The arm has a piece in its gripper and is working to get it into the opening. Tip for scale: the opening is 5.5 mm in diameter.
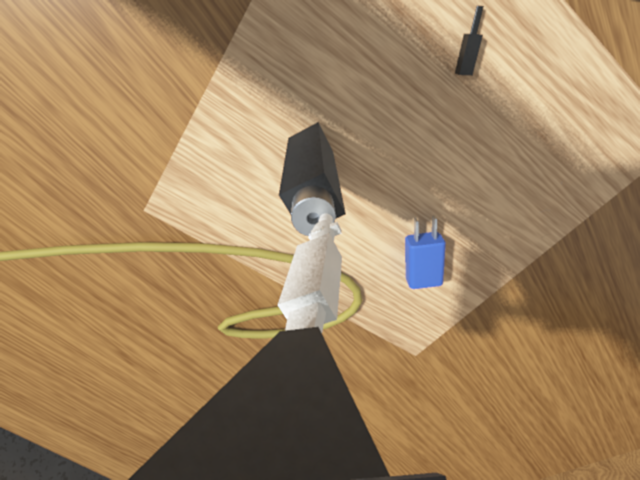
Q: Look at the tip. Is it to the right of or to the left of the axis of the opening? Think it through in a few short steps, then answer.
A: Tip at (326, 219), opening at (313, 218)
Gap along the axis ≈ 0.5 mm
Pushed straight in, it lands at (326, 218)
Its miss has a component of 12.9 px to the right
Scale that way ≈ 2.53 px/mm
Offset = 12.9 / 2.53 = 5.1 mm
Final answer: right
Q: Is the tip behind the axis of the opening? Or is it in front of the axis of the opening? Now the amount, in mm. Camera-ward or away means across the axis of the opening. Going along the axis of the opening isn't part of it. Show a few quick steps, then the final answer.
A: Tip at (326, 219), opening at (313, 218)
Gap along the axis ≈ 0.5 mm
Pushed straight in, it lands at (326, 218)
Its miss has a component of 1.1 px away from the viewer
Scale that way ≈ 2.24 px/mm
Offset = 1.1 / 2.24 = 0.5 mm
Final answer: 0.5 mm behind
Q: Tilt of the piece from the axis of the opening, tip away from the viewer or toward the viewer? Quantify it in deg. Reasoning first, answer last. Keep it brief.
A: If it were straight, the piece would be seen about 28° from end-on
It's seen about 24° from end-on
Its back end leans 28 - 24 = 4° toward the viewer, so its tip points away from the viewer
Final answer: 4° away
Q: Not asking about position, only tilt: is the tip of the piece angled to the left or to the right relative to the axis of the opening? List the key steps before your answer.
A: Tip at (326, 219)
50 mm back along its center line: (311, 294)
If it were straight, that would be at (334, 305)
The difference has a component of 22.7 px to the left
At about 3.69 px/mm, that's 22.7 / 3.69 = 6.2 mm
Its back end leans asin(6.2 / 50) = 7° that way, so its tip points to the right
Final answer: right
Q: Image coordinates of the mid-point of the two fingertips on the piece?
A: (304, 349)
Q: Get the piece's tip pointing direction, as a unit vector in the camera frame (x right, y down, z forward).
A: [0.12, -0.45, 0.88]
